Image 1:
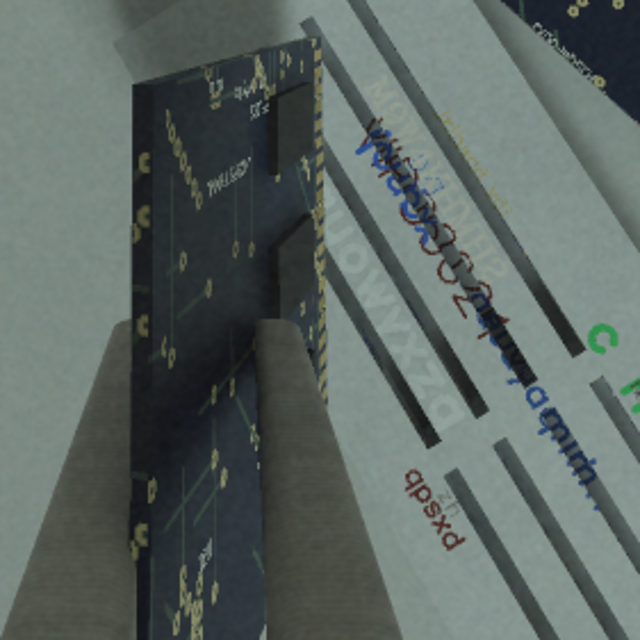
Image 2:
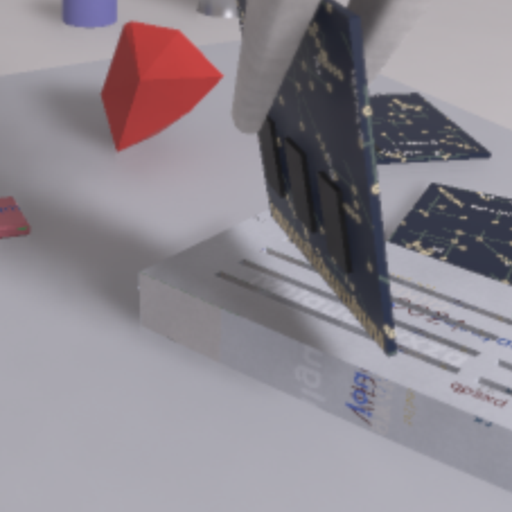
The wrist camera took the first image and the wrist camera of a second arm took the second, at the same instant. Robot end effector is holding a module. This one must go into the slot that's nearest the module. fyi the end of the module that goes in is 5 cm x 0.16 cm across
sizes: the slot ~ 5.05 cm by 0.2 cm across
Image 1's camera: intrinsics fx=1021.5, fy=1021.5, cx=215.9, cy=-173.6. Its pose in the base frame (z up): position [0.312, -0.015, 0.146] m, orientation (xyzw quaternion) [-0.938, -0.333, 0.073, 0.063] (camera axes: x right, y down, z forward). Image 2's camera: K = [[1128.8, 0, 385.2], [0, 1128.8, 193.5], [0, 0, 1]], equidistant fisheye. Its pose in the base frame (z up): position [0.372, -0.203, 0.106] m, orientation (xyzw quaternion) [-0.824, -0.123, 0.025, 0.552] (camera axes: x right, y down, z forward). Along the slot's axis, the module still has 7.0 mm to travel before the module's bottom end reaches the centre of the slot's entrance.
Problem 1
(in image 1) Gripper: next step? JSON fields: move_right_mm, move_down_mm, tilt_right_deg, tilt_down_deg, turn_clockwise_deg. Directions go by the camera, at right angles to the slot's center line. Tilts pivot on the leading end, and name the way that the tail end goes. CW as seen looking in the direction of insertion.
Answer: {"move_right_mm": 0.3, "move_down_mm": 1.8, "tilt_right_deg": 13, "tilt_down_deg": -2, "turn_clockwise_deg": -32}
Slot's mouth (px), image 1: (321,253)
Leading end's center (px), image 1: (318,252)
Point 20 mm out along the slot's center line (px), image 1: (321,299)
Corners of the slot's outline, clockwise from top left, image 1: (209,81), (222,72), (441,439), (426,448)
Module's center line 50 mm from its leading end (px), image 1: (166,432)
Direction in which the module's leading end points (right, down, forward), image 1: [0.31, 0.13, 0.94]
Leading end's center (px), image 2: (327,279)
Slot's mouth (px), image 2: (330,319)
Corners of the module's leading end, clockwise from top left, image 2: (272,218), (279,215), (396,353), (386,356)
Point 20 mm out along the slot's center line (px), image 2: (339,213)
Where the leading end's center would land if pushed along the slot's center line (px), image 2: (324,315)
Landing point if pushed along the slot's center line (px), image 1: (318,238)
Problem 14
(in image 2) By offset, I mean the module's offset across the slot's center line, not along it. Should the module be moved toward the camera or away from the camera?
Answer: toward the camera
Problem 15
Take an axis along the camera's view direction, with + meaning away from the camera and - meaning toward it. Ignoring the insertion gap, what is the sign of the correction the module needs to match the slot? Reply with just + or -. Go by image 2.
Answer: -
